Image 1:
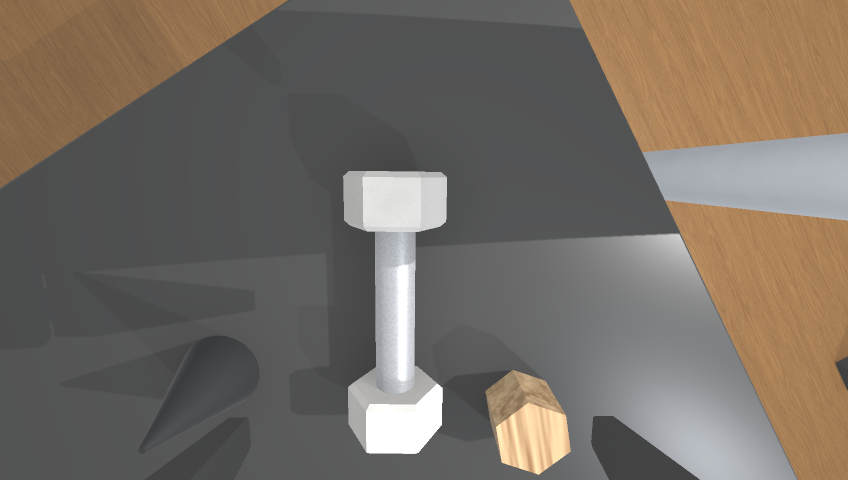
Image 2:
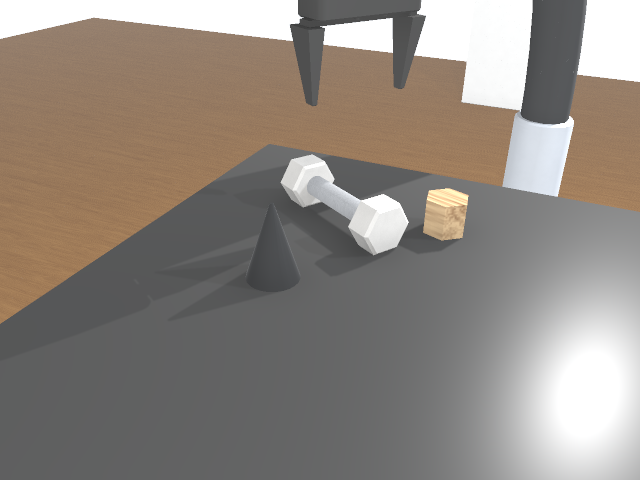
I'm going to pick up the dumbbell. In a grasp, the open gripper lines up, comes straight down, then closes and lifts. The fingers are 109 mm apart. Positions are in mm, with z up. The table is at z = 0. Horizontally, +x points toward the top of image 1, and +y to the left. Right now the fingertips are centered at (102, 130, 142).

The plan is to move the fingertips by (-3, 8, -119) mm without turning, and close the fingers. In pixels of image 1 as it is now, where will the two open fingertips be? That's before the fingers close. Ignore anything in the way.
(320, 310) and (496, 310)

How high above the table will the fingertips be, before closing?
23 mm

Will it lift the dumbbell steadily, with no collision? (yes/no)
yes

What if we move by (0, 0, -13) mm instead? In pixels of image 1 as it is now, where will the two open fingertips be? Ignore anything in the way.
(266, 406) and (575, 405)
